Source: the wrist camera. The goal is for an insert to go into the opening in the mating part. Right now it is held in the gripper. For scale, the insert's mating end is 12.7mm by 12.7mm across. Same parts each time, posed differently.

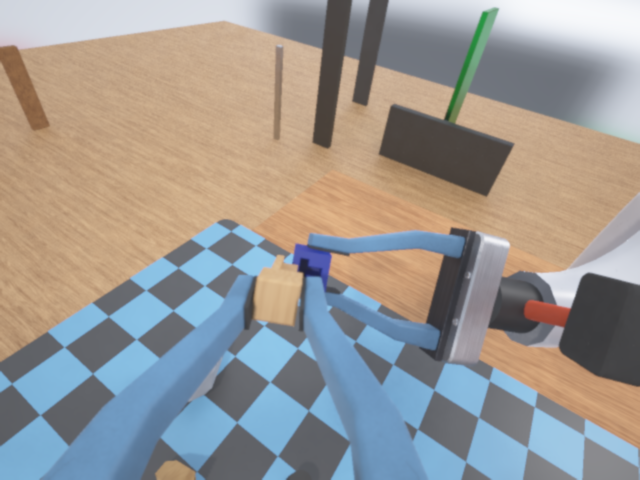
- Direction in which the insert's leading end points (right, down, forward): [-0.03, -0.13, 0.99]

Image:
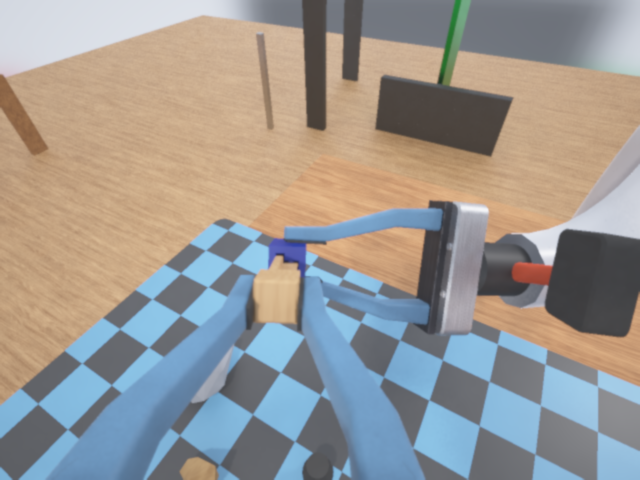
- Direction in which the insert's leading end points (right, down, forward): [-0.03, -0.13, 0.99]

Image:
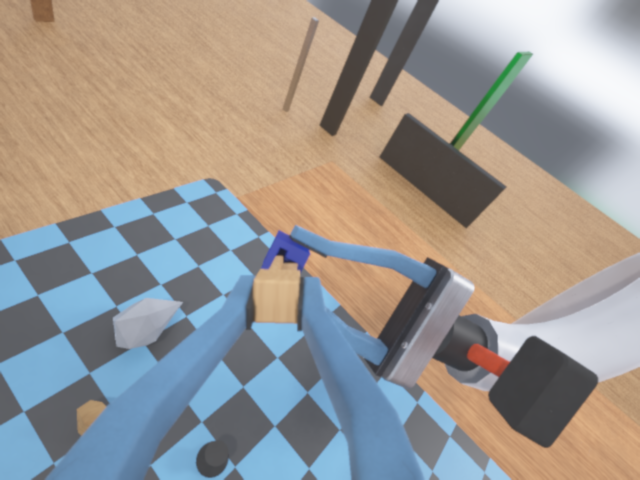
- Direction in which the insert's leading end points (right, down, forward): [-0.03, -0.13, 0.99]

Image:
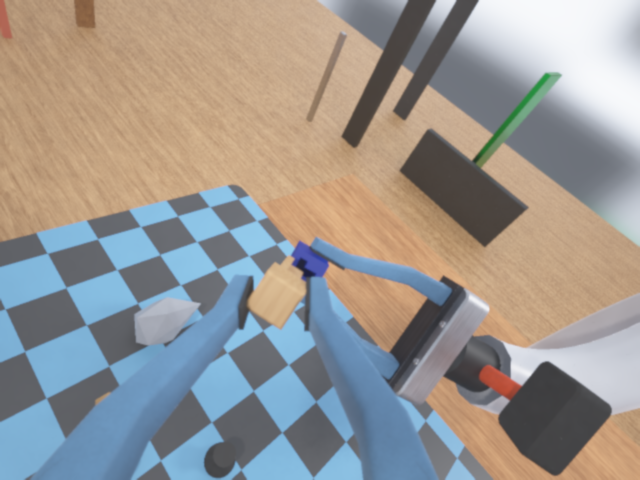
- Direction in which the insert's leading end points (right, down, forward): [0.03, -0.10, 0.99]

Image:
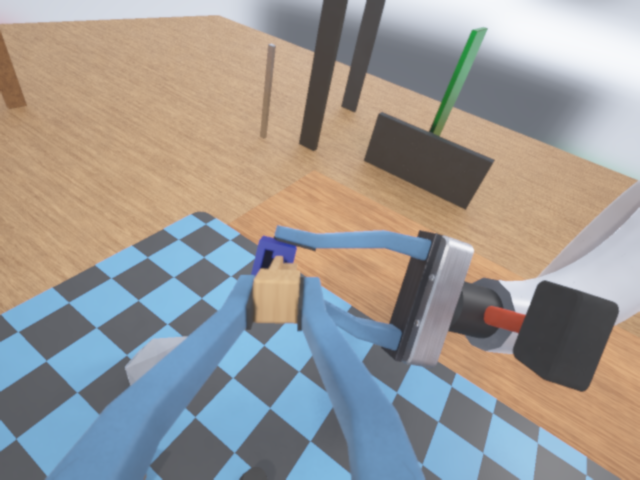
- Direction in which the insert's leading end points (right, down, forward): [-0.03, -0.13, 0.99]

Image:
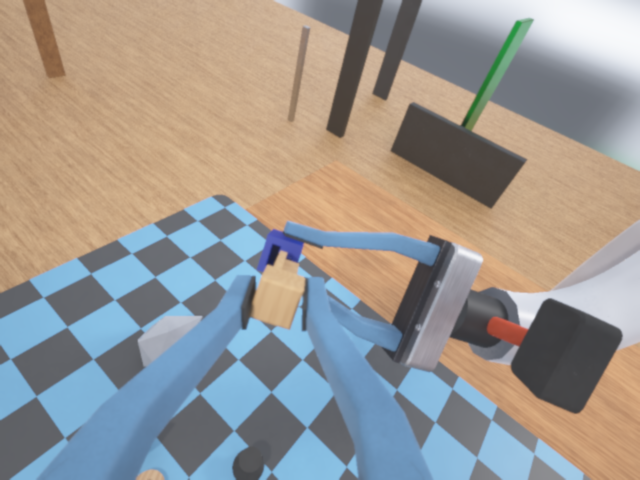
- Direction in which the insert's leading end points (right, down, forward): [-0.02, -0.17, 0.98]

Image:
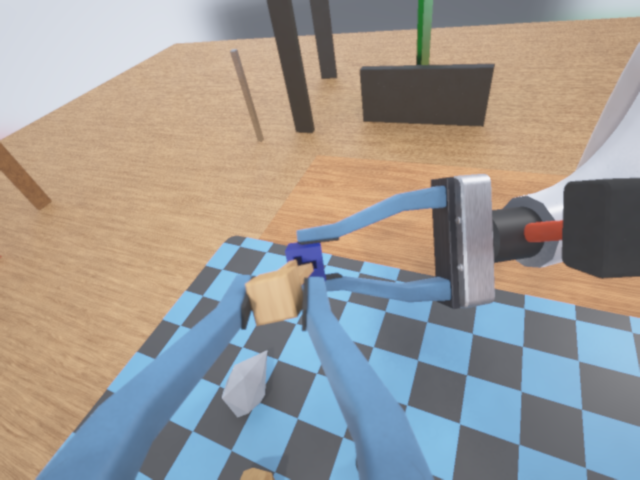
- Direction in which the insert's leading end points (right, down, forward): [0.14, -0.11, 0.99]

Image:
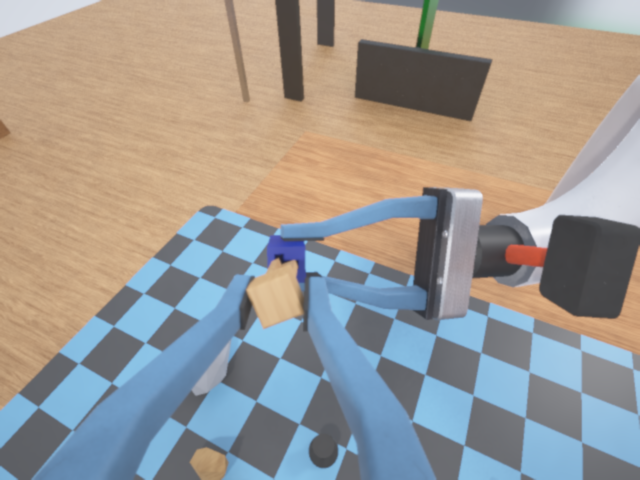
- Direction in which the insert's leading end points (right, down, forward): [-0.03, -0.13, 0.99]
